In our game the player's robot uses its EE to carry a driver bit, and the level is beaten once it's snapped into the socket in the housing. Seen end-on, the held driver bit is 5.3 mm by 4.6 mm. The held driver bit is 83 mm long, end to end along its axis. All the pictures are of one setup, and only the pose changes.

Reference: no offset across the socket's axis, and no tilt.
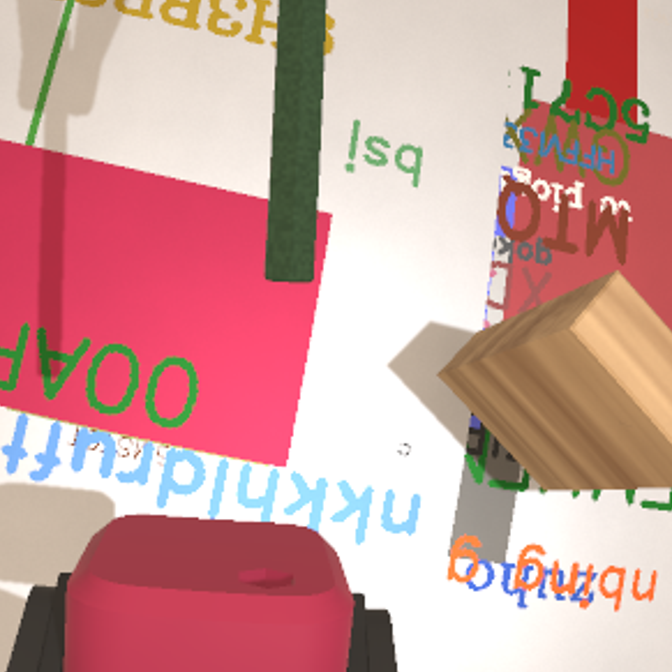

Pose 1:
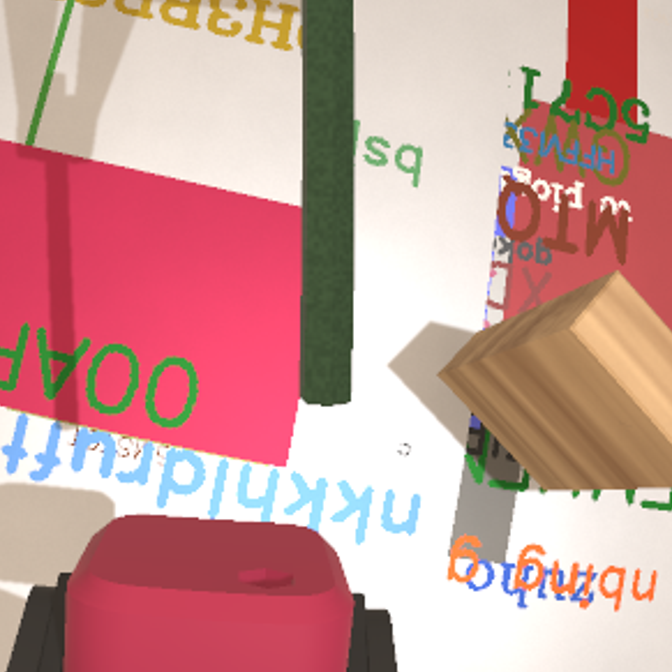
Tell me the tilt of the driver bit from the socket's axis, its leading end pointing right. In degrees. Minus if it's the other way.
3
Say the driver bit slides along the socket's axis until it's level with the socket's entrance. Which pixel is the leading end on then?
(309, 580)
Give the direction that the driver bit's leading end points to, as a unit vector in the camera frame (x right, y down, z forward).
[-0.01, 1.00, -0.05]

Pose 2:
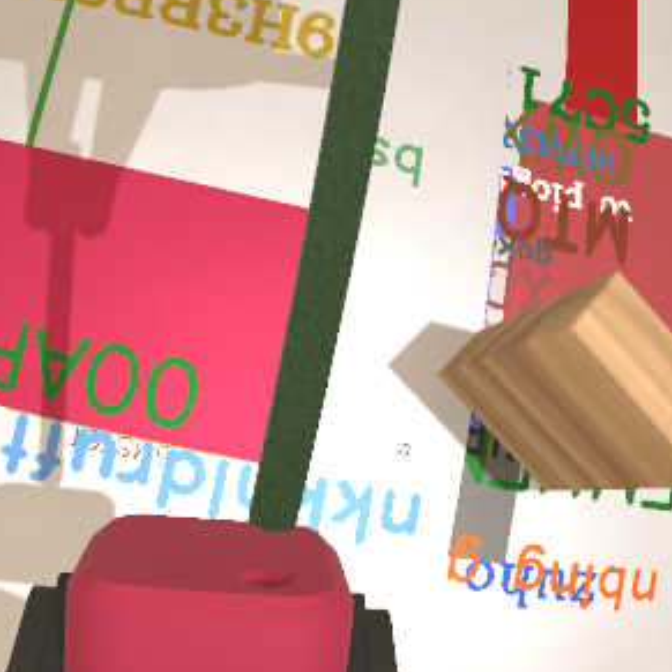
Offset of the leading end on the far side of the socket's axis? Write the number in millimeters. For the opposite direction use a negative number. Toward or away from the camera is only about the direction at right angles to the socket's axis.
1.2
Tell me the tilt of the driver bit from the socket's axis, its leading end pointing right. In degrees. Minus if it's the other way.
-7
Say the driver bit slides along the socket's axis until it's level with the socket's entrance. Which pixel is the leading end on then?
(267, 574)
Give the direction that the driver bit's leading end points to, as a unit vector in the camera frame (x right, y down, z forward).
[-0.16, 0.98, 0.14]

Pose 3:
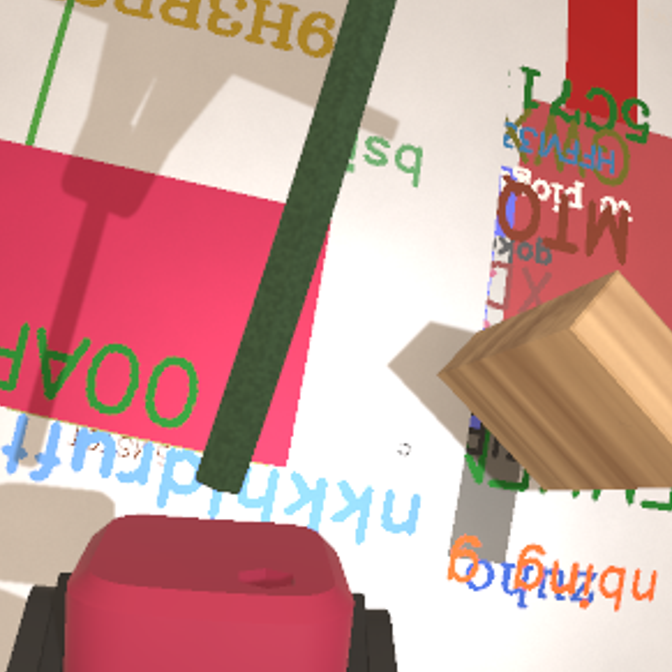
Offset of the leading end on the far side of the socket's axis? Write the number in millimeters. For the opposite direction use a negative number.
0.8
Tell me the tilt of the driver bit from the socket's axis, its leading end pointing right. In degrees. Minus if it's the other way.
-15
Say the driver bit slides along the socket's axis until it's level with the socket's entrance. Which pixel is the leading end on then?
(210, 572)
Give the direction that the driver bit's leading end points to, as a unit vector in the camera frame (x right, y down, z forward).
[-0.31, 0.95, -0.07]

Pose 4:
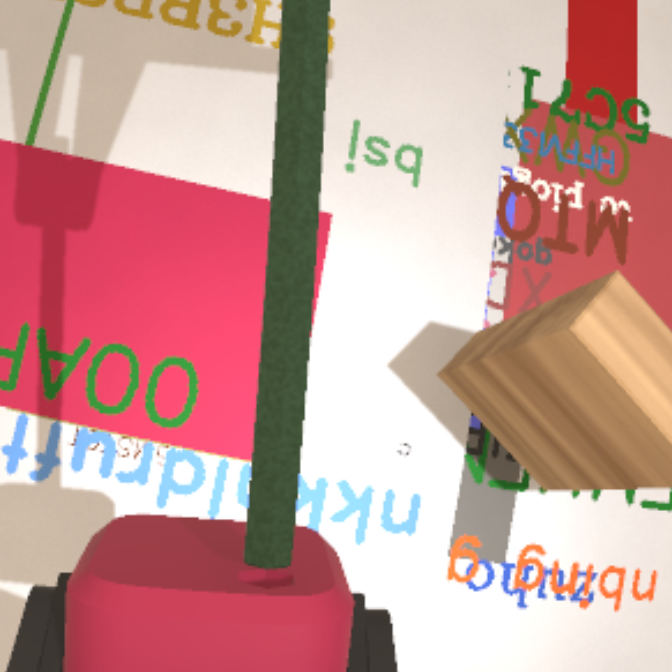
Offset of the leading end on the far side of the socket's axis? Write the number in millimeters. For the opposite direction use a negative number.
0.4
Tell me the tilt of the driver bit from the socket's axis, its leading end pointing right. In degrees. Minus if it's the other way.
0
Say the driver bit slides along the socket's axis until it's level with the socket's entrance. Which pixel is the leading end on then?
(265, 576)
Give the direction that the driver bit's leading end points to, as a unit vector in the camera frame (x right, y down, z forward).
[-0.07, 1.00, -0.07]

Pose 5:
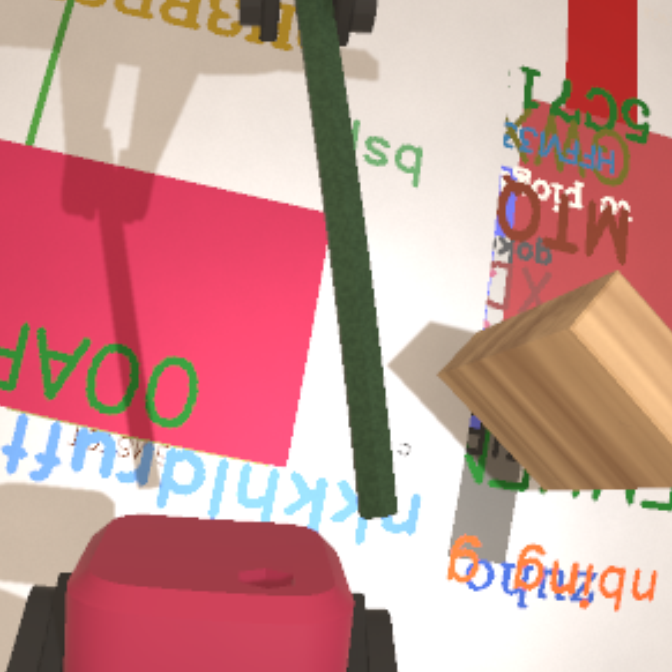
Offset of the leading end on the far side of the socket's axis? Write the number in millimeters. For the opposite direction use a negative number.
24.8
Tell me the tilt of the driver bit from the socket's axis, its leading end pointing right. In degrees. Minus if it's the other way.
10
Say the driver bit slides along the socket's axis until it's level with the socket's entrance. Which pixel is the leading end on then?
(377, 520)
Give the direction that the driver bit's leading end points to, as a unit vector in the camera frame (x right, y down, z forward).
[0.11, 0.98, -0.15]

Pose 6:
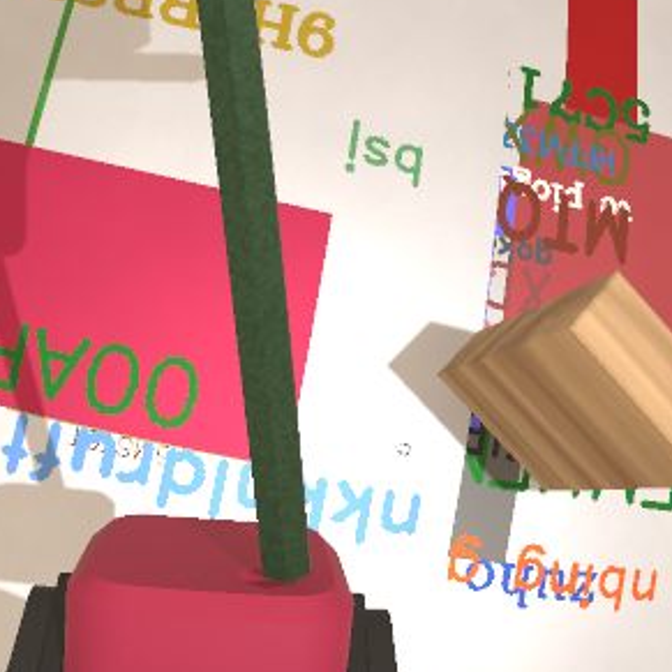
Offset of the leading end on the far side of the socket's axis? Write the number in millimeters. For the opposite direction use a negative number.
0.6
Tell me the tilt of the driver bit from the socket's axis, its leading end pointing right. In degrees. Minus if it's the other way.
8
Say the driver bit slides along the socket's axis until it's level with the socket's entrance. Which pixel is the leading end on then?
(286, 577)
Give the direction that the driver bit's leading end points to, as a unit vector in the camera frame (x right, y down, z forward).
[0.12, 0.97, 0.19]

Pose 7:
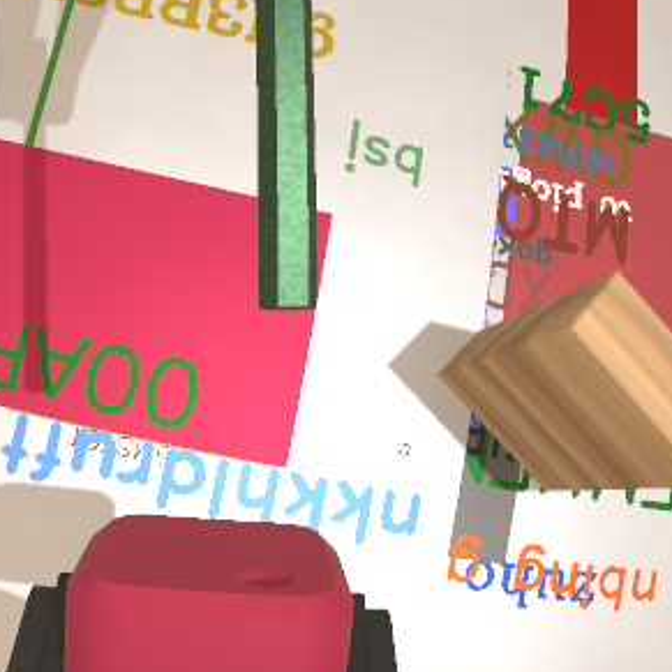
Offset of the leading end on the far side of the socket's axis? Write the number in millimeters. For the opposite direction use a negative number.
-6.5
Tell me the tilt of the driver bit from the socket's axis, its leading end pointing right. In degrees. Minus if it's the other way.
4
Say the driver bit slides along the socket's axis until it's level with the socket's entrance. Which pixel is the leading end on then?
(266, 601)
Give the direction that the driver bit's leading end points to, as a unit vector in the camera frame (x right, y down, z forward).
[0.00, 0.99, -0.14]
